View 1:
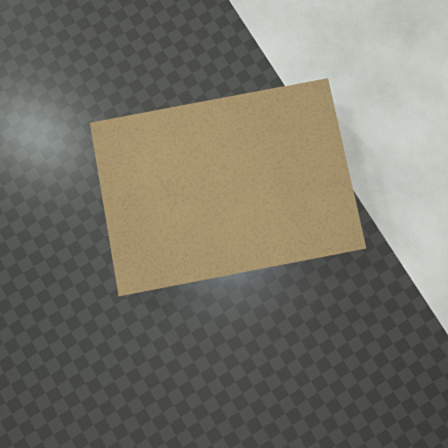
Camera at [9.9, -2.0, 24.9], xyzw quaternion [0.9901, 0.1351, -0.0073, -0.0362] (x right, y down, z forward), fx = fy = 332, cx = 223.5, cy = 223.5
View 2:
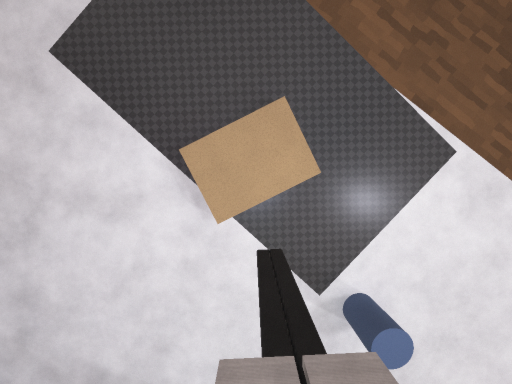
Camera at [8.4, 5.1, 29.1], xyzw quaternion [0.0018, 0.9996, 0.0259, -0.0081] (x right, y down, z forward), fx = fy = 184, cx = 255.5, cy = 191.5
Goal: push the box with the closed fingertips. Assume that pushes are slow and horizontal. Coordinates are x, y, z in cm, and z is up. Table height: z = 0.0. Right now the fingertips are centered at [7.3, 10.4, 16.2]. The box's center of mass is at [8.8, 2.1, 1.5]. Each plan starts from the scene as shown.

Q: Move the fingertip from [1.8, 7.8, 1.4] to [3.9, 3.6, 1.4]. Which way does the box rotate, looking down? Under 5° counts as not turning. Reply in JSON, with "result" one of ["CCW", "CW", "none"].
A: {"result": "CCW"}

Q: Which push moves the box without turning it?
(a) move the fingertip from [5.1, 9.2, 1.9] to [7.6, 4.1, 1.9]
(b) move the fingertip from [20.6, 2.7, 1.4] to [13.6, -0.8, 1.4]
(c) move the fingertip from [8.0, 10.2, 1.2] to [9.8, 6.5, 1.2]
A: (a)

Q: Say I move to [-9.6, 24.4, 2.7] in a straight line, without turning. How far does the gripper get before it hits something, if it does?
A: About 23.2 cm
